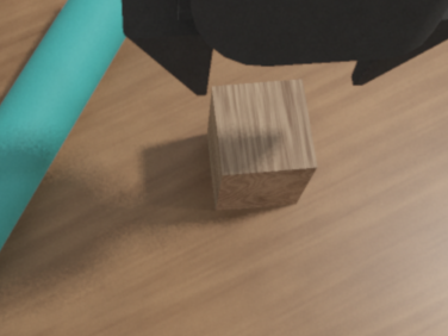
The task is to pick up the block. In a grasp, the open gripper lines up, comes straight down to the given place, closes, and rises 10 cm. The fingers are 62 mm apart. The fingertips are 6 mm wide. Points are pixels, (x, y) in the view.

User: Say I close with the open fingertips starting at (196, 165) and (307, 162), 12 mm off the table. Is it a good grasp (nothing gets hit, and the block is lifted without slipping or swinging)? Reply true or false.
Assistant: true
